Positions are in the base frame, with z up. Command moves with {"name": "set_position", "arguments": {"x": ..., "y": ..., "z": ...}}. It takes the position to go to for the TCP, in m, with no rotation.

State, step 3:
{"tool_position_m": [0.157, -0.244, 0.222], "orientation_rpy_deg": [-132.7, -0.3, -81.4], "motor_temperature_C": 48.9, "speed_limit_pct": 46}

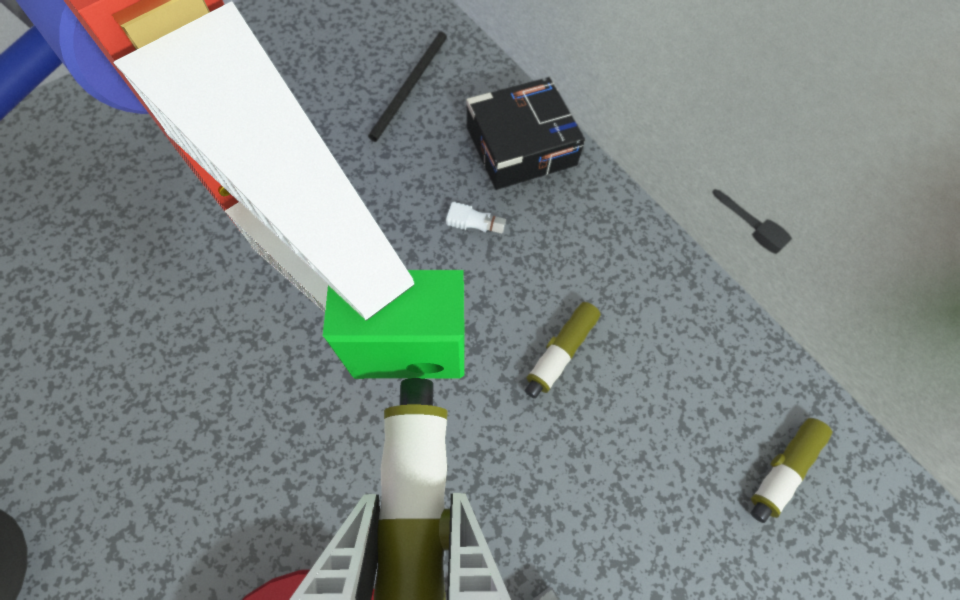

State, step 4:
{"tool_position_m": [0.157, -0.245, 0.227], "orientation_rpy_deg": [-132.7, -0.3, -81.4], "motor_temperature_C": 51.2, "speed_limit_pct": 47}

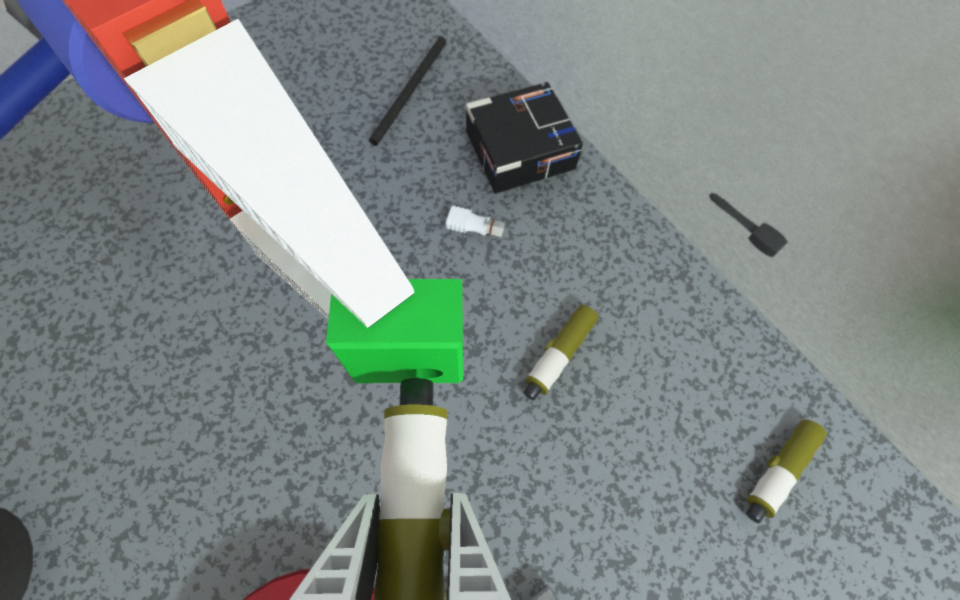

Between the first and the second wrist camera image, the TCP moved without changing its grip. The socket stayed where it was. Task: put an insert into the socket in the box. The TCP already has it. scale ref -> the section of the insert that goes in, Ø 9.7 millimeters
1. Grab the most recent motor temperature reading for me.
51.2 C
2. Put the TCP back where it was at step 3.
{"name": "set_position", "arguments": {"x": 0.157, "y": -0.244, "z": 0.222}}
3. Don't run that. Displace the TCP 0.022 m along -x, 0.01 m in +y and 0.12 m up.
{"name": "set_position", "arguments": {"x": 0.135, "y": -0.235, "z": 0.347}}
